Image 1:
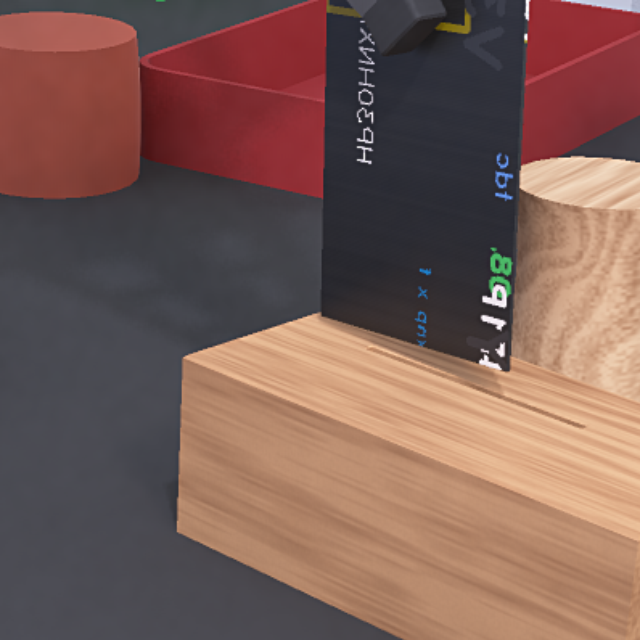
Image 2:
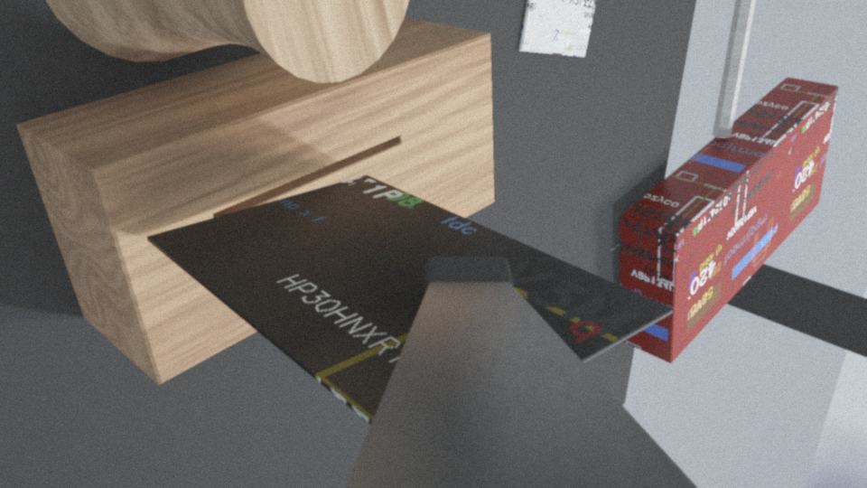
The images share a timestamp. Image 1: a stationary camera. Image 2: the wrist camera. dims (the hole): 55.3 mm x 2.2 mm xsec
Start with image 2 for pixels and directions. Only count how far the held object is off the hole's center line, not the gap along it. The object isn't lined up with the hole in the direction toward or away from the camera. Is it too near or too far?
Too near
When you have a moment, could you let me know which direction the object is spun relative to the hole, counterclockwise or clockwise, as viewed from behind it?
Clockwise
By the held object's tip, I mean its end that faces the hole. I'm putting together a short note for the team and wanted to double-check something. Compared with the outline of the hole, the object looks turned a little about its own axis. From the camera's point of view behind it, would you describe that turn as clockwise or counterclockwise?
Clockwise
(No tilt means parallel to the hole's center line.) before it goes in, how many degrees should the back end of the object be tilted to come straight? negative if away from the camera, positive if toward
-4.9°
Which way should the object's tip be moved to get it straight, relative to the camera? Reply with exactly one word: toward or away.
toward
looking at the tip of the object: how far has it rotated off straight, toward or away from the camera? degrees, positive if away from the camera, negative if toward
+4.9°
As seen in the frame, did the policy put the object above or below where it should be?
Below
